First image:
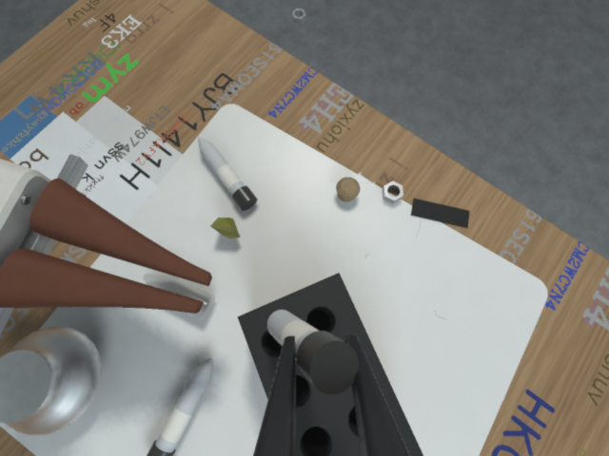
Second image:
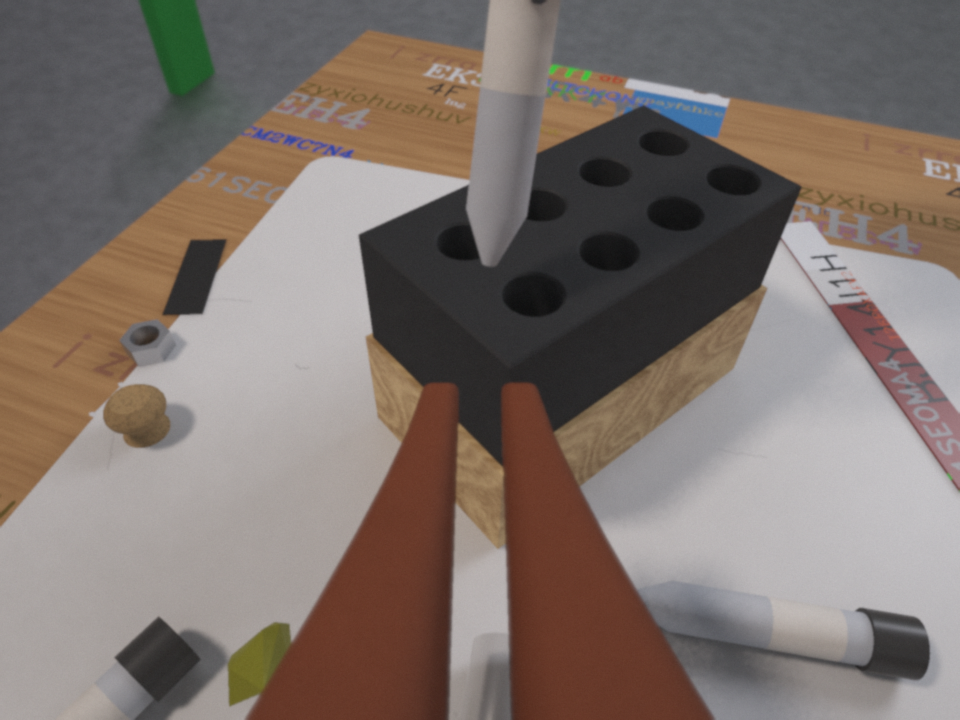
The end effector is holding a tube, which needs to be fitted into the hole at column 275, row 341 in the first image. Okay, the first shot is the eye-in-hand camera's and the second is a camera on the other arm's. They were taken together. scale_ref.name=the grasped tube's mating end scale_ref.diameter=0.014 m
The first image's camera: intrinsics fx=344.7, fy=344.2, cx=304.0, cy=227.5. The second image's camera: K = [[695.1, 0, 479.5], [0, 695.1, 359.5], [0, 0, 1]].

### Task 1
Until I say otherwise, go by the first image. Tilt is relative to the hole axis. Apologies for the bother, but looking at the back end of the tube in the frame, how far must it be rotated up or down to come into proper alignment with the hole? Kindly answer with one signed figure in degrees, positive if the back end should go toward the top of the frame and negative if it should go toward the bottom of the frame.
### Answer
+12°
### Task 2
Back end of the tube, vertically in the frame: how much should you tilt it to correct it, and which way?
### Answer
12°, up
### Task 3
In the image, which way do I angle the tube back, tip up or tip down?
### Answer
Tip down
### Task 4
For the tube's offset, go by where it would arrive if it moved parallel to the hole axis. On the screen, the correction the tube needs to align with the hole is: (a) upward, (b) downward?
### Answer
(b) downward
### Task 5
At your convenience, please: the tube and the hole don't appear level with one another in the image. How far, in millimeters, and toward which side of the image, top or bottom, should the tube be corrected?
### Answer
Toward the bottom, 11.9 mm
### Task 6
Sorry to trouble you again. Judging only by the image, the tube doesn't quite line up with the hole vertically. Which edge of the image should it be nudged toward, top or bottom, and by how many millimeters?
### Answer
Bottom, 11.9 mm
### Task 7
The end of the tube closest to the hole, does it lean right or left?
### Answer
It leans left.
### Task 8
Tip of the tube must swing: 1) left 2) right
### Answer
2
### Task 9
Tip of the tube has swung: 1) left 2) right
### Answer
1
